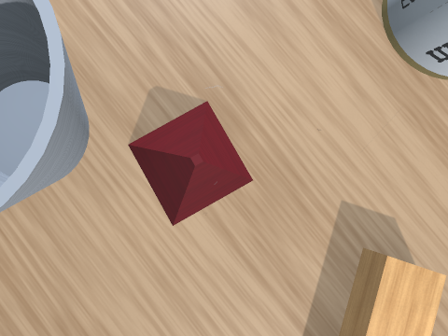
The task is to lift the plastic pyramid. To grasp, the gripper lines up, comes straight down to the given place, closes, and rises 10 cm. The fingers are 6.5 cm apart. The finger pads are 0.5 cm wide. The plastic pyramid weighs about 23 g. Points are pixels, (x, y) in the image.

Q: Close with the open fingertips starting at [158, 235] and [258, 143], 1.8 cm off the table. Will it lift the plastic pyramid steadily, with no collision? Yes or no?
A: No
